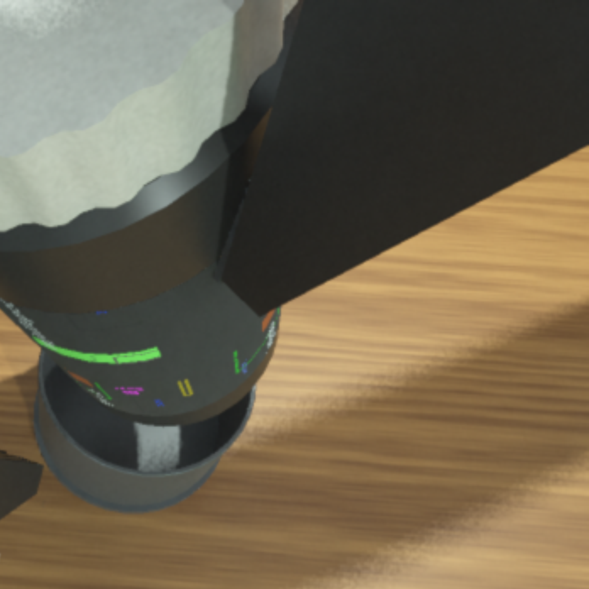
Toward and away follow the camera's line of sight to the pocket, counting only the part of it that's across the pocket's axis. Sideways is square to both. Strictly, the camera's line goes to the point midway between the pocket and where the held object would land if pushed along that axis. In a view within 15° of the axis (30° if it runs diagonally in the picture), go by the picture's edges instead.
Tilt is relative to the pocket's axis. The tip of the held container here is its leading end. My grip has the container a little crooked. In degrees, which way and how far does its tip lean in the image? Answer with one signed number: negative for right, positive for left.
-15°

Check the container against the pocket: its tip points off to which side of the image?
Right

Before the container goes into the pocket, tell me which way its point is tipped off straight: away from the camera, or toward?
Away

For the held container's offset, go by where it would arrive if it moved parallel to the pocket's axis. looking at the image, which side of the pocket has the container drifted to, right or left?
right

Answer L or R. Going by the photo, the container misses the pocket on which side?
R

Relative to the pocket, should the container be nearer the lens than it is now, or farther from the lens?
Nearer

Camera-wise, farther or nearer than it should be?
Farther

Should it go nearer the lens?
Yes
